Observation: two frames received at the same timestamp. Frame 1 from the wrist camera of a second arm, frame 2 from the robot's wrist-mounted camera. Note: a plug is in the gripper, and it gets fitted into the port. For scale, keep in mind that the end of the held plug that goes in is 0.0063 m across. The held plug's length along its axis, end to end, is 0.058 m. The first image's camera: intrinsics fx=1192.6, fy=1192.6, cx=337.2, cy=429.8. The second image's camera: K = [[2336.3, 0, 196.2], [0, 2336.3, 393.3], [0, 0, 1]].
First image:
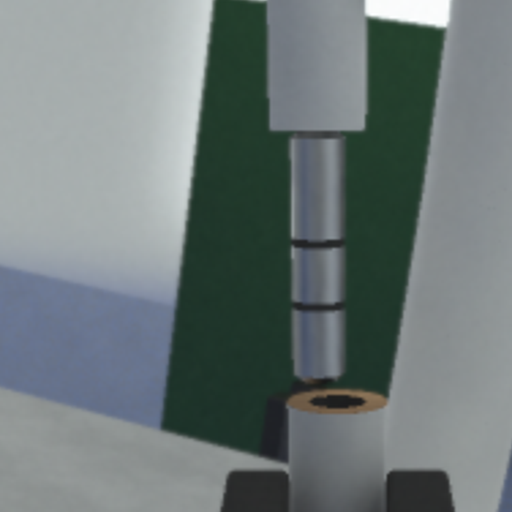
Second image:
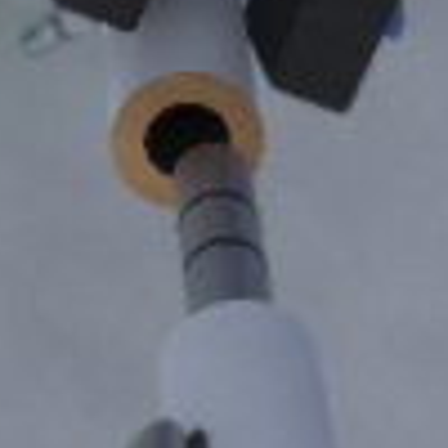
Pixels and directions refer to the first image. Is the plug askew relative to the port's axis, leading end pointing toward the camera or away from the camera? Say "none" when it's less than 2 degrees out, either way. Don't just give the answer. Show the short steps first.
If it were straight, the plug would be seen about 77° from end-on
It's seen about 76° from end-on
Its rear end leans 77 - 76 = 1° toward the camera, so its leading end points away from the camera
Answer: none
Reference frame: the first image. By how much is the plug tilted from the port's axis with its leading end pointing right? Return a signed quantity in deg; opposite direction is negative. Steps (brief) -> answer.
Leading end at [319, 379]
30 mm back along its center line: [317, 129]
If it were straight, that would be at [318, 129]
The difference has a component of 0.8 px left
At about 8.56 px/mm, that's 0.8 / 8.56 = 0.1 mm
Its rear end leans asin(0.1 / 30) = 0° that way
Answer: 0
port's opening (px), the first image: [337, 401]
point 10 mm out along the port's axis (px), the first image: [337, 321]
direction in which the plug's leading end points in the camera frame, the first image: [0.00, 0.96, 0.28]
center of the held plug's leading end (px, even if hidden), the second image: [211, 173]
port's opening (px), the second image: [187, 141]
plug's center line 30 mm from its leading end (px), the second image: [239, 370]
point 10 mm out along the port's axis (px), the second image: [193, 200]
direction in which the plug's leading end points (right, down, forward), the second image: [-0.06, -0.53, 0.84]
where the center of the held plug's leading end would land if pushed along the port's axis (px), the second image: [209, 157]
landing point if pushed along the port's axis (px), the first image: [319, 400]
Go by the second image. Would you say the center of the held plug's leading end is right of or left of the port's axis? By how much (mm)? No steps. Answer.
right, 1.6 mm
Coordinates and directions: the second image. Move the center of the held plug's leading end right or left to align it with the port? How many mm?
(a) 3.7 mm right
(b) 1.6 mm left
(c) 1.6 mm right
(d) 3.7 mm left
b
